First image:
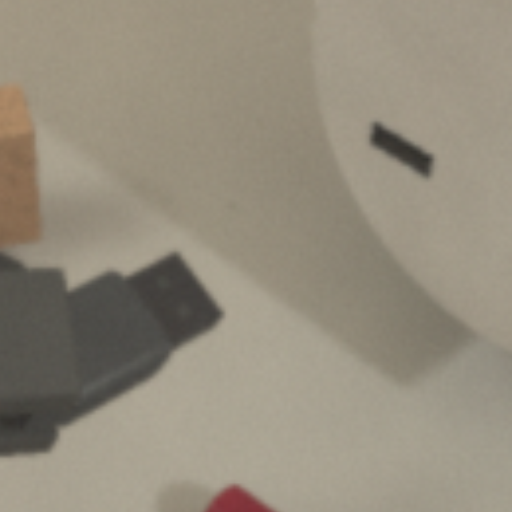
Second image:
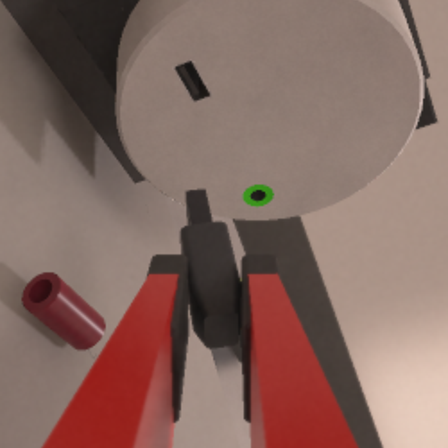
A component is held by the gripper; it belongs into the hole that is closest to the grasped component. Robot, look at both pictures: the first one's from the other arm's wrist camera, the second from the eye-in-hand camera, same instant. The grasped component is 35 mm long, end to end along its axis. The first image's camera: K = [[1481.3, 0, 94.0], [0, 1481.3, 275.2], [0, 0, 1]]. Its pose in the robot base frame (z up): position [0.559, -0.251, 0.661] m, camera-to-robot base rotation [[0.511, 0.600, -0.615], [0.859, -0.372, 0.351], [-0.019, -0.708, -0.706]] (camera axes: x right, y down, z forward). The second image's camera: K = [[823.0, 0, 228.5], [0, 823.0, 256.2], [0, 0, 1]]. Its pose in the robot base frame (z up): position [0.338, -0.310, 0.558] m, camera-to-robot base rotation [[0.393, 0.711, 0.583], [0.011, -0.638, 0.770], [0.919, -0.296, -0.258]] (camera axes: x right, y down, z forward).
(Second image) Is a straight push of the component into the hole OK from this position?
No. Tilt the component's rear end 6° to the left and 4° further from the camera, pivoting on its leading end. Twist it 23° anticlockwise, as seen from its rear end. Move the component 0.8 mm to the right. Then push it straight in.
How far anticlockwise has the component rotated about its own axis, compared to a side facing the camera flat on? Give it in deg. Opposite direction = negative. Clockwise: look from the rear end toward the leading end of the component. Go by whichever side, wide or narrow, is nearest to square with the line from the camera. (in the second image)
-6
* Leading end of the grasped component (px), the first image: (196, 289)
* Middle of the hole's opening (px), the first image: (401, 149)
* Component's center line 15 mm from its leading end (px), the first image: (119, 330)
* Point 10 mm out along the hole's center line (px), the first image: (359, 177)
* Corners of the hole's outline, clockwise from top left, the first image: (373, 119), (433, 156), (429, 179), (369, 143)
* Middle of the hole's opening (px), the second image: (192, 81)
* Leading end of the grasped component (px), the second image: (196, 209)
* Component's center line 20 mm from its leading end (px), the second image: (209, 274)
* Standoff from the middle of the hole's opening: 45.4 mm
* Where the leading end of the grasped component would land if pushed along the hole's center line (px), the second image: (189, 81)
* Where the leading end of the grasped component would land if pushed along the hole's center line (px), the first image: (398, 152)
